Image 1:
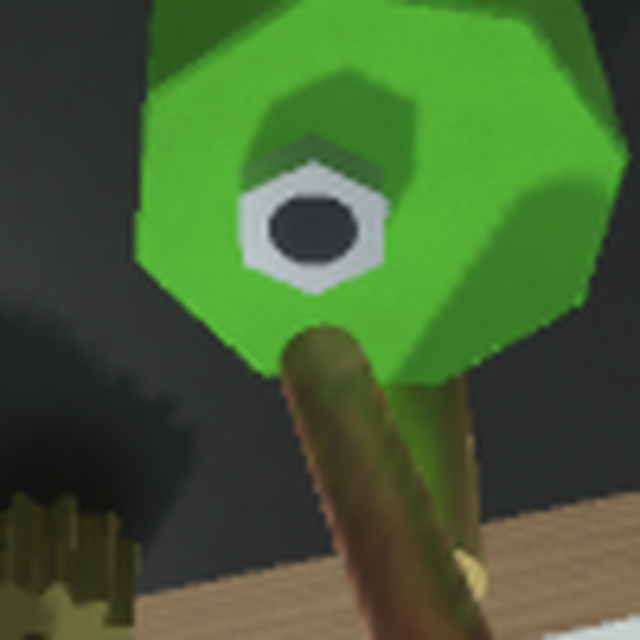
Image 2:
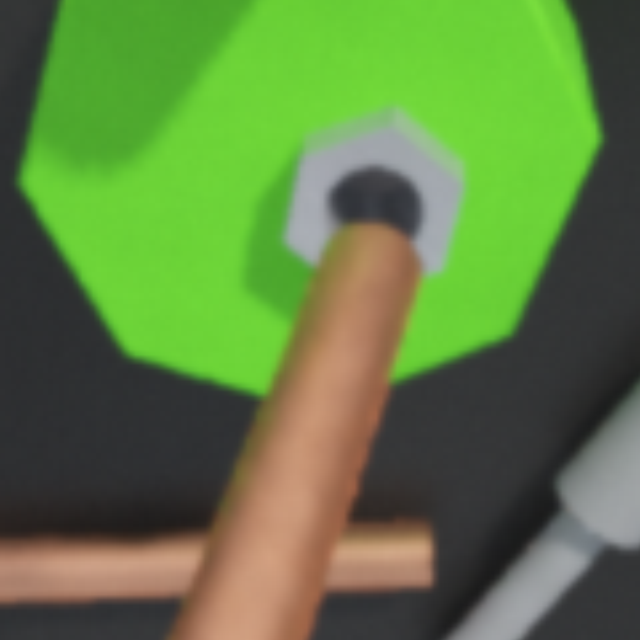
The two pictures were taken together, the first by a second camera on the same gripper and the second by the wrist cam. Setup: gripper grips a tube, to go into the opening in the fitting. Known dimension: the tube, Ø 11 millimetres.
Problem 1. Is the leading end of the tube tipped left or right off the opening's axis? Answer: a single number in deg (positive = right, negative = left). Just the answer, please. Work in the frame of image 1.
-8
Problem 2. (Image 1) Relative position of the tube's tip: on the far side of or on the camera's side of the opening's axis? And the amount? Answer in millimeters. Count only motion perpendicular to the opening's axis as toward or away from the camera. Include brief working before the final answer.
Image 1: leading end at (322, 364), opening at (313, 230)
Image 2: leading end at (371, 266), opening at (373, 214)
Let g be the gap along the axis, d the offset away from image 1's camera, and s the offset to the right in image 1
s ≈ 0.1 mm
In image 1 it looks 16.5 mm out along the axis: 0.6 g + 0.8 d = 16.5
In image 2 it looks 5.3 mm out along the axis: 0.39 g - 0.91 d - 0.09 s = 5.3
Solving: g = 22.5 mm, d = 3.8 mm
=> Far side, 3.8 mm
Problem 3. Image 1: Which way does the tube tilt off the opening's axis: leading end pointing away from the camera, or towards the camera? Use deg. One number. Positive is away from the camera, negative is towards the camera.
14
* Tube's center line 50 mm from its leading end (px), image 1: (412, 595)
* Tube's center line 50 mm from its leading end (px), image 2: (243, 623)
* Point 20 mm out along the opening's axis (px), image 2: (367, 289)
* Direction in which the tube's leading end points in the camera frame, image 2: [0.32, -0.71, 0.62]
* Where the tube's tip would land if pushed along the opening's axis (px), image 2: (377, 183)
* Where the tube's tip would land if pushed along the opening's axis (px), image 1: (315, 253)
